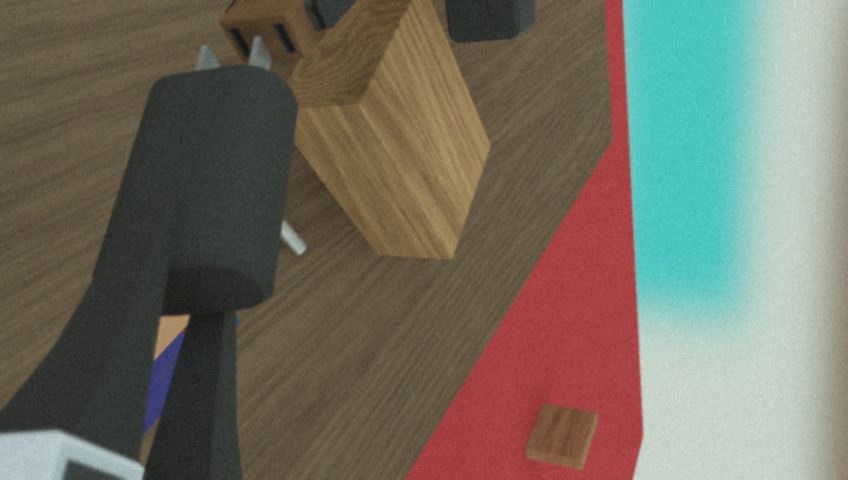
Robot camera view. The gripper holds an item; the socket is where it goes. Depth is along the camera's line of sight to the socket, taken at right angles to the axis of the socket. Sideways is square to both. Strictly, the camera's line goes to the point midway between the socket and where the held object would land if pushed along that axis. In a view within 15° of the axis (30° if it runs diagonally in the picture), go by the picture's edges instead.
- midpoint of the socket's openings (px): [262, 40]
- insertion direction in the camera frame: [0.33, -0.76, 0.56]

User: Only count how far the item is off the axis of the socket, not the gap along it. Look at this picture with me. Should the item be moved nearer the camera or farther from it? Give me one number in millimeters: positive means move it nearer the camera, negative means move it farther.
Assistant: +5.3 mm
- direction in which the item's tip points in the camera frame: [-0.01, -0.85, 0.53]

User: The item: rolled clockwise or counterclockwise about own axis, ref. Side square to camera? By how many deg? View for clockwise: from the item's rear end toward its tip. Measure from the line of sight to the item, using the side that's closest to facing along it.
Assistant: counterclockwise, 33.6 deg
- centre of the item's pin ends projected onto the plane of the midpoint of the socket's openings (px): [242, 43]
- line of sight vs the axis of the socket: 48.4 deg

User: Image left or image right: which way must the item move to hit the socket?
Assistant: Image right

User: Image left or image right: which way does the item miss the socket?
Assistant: Image left

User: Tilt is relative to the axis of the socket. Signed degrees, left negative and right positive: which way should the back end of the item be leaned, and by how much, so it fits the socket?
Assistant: -17.6°

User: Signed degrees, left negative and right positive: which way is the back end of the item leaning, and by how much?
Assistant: +17.6°
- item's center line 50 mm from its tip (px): [196, 233]

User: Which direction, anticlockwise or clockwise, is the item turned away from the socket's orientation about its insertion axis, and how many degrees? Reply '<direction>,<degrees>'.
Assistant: clockwise,8.7

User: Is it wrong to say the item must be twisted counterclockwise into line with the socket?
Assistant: No
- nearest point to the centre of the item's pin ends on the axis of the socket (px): [256, 47]
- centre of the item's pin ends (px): [237, 50]
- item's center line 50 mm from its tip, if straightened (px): [102, 209]
